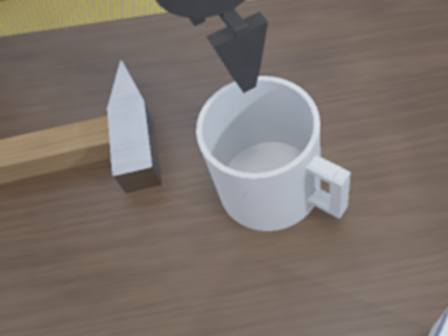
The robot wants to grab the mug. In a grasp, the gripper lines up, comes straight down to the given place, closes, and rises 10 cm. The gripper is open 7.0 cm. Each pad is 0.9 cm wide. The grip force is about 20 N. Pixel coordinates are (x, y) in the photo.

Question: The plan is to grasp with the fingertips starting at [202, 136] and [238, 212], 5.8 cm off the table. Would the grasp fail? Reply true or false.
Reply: true
